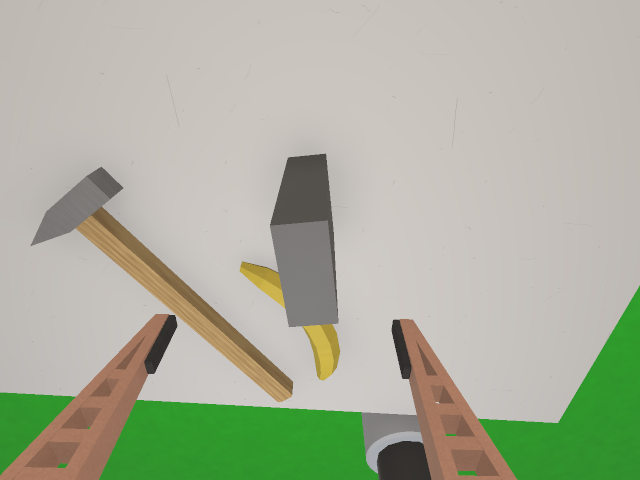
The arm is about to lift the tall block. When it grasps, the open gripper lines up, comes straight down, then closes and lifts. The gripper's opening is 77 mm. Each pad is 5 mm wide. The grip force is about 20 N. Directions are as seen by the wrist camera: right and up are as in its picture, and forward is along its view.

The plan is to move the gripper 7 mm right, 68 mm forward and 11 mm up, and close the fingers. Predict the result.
It's held firmly, and lifts cleanly.

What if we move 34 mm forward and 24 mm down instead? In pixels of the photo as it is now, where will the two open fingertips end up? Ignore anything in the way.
[205, 358] and [377, 362]

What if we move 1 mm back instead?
[175, 320] and [392, 325]

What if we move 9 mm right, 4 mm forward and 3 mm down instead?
[204, 325] and [413, 329]

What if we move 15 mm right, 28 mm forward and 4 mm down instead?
[235, 316] and [413, 319]

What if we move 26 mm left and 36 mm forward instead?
[149, 303] and [319, 306]

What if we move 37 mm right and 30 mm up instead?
[279, 235] and [493, 240]

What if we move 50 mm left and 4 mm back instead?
[30, 322] and [251, 326]

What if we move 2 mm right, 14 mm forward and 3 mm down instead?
[196, 320] and [390, 324]
